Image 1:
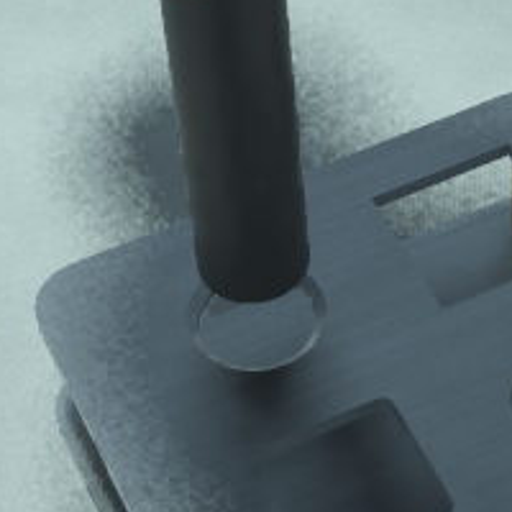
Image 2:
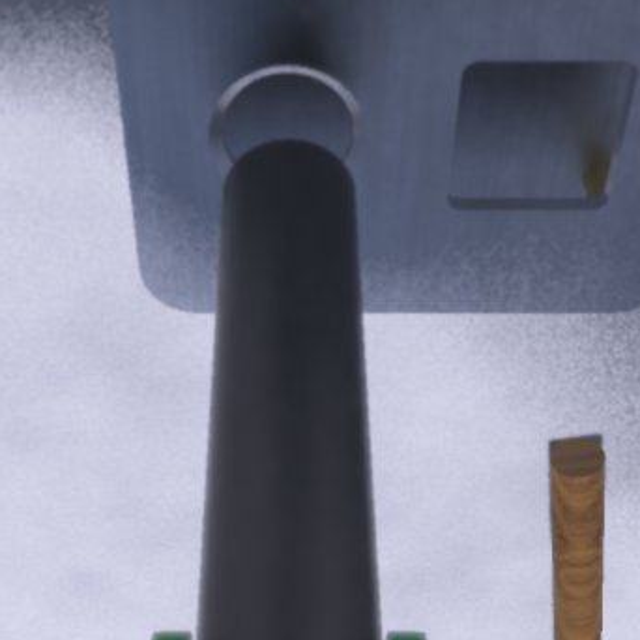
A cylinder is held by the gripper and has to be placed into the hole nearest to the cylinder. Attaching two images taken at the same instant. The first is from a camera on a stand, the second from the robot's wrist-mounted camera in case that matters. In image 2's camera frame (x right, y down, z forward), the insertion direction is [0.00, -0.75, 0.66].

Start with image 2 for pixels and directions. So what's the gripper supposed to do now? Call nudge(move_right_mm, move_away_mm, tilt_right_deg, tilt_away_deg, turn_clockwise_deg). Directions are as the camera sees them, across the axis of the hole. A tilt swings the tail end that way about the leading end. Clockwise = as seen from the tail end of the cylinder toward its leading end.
nudge(-0.2, 0.3, 0, 0, 0)
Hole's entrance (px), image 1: [256, 313]
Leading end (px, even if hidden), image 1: [254, 267]
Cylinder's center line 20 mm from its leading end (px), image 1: [242, 166]
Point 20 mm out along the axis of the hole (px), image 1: [246, 215]
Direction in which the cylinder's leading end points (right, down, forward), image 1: [0.05, 0.71, 0.70]
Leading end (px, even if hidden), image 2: [289, 186]
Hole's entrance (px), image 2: [287, 139]
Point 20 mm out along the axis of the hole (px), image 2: [287, 247]
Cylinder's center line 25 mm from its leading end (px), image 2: [289, 340]
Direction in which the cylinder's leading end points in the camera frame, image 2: [0.00, -0.76, 0.65]
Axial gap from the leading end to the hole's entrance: 9.6 mm
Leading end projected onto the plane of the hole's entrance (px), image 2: [289, 137]
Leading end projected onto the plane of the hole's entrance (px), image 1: [259, 313]
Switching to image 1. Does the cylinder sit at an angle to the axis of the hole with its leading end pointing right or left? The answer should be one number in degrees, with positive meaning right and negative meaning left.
0
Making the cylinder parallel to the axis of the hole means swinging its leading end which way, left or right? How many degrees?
0°
